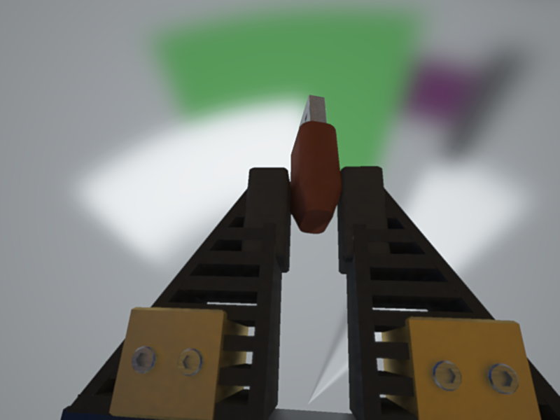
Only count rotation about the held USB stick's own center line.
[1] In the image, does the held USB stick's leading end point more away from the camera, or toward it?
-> away
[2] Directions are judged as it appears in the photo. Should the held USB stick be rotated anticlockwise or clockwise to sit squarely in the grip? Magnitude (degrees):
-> 15.6 degrees anticlockwise
